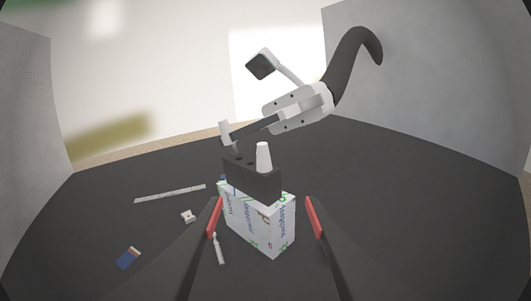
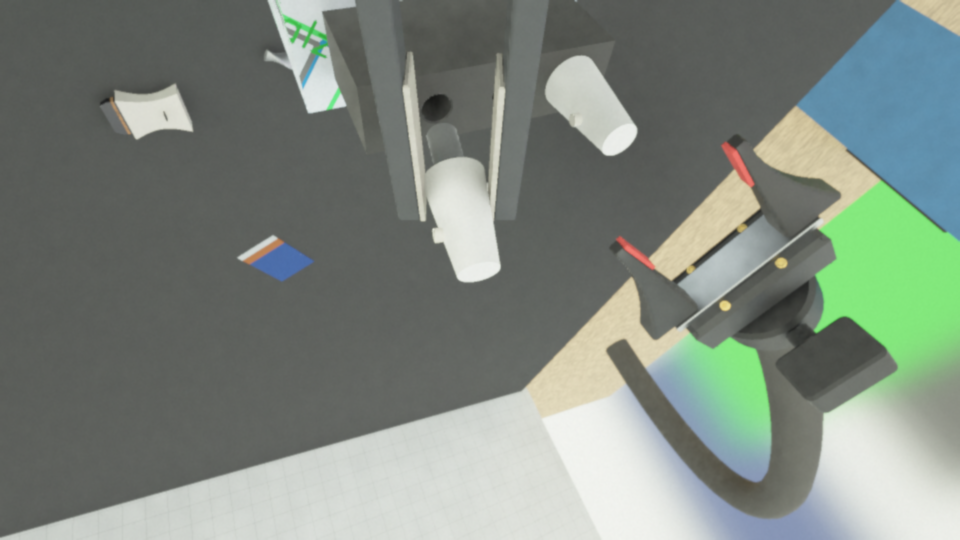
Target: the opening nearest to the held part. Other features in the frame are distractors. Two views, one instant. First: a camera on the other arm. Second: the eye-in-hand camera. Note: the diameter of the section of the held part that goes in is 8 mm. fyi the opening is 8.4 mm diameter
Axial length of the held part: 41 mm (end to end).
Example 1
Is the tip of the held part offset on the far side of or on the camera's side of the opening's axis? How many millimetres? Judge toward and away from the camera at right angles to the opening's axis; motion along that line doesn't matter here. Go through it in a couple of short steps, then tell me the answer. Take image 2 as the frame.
Image 2: tip at [441, 133], opening at [437, 109]
Image 1: tip at [235, 153], opening at [238, 158]
Let g be the gap along the axis, d the offset away from image 2's camera, and s the offset to the right in image 2
s ≈ -2.2 mm
In image 2 it looks 5.6 mm out along the axis: 0.66 g + 0.75 d + 0.01 s = 5.6
In image 1 it looks 5.9 mm out along the axis: 0.91 g - 0.35 d - 0.21 s = 5.9
Solving: g = 6.6 mm, d = 1.7 mm
Final answer: 1.7 mm to the far side

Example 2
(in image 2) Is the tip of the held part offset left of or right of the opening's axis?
left

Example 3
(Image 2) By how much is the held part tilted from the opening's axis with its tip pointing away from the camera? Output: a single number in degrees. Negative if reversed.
-6

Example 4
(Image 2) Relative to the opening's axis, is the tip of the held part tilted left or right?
right

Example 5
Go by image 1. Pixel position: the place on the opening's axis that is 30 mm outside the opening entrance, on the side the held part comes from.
[235, 133]

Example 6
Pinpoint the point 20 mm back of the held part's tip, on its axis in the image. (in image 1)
[228, 137]

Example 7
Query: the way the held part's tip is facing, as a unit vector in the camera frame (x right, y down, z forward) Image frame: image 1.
[0.30, 0.88, 0.36]

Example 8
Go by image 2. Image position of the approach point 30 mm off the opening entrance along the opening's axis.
[482, 187]

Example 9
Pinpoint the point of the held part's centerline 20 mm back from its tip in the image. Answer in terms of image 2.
[458, 197]

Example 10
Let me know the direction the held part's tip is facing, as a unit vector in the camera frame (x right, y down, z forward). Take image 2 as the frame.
[-0.24, -0.89, 0.38]

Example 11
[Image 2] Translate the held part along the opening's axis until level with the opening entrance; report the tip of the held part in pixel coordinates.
[432, 117]

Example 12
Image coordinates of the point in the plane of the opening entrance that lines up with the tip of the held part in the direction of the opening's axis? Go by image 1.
[236, 159]

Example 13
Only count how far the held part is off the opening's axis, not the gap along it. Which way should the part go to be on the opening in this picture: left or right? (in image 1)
right

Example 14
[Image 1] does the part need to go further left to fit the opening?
no

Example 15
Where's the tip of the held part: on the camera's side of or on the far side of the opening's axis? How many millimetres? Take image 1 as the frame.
0.3 mm to the camera's side
